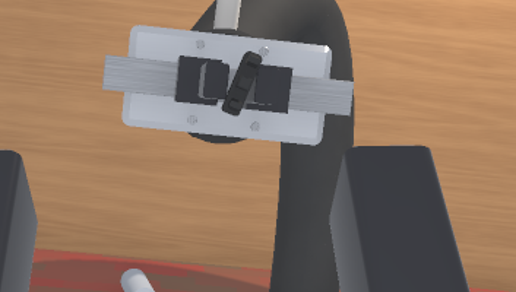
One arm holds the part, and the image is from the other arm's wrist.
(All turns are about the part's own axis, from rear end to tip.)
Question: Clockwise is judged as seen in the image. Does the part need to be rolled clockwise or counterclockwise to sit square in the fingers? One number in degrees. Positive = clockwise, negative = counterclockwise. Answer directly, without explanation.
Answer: -17

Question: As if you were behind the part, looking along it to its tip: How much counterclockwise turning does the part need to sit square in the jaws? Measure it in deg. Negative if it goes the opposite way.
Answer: -17

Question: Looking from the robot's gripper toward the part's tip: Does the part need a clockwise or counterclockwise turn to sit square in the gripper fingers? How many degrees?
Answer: 17° clockwise
